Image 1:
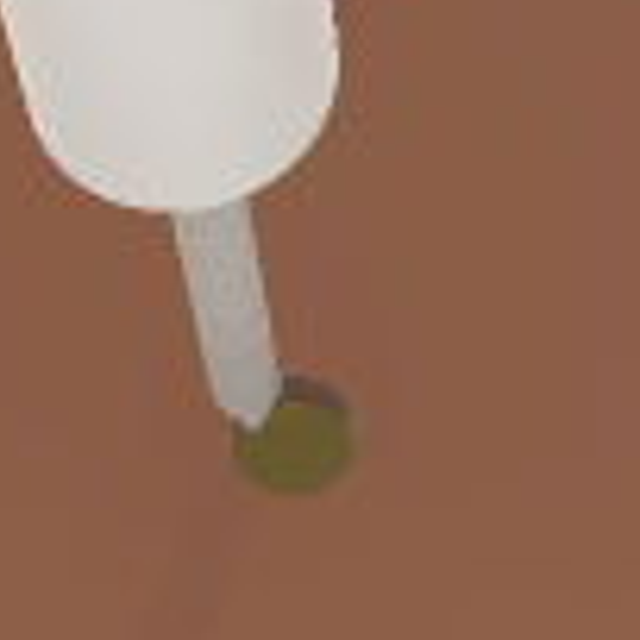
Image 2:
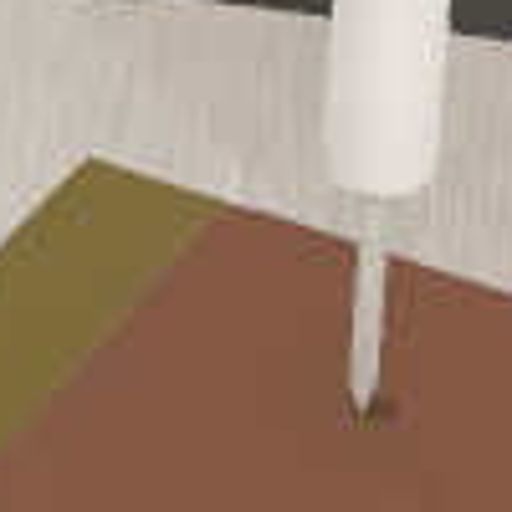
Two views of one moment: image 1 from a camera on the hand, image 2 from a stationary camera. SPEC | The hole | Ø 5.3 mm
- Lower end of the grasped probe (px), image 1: [253, 426]
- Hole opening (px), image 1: [293, 436]
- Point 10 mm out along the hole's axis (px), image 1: [294, 339]
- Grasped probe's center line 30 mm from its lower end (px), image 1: [179, 65]
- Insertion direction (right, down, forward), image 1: [0.08, 0.32, 0.94]
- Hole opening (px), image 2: [374, 409]
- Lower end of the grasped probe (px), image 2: [360, 412]
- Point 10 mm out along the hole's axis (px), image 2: [388, 327]
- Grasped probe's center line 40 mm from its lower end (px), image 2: [386, 72]
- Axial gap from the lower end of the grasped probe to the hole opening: 0.2 mm
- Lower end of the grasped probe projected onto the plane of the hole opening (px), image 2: [360, 413]
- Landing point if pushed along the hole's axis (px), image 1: [253, 427]
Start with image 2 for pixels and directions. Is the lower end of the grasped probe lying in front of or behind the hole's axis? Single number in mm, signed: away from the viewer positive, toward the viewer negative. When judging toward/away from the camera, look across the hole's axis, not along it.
-1.1
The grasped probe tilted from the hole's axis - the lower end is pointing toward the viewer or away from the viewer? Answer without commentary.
Away
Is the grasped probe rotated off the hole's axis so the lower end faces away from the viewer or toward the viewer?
Away
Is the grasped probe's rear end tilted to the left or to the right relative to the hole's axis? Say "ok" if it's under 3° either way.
Left
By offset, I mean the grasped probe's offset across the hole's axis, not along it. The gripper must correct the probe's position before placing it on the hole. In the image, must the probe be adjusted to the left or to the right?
To the right
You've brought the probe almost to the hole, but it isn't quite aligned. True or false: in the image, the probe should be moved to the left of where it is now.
False
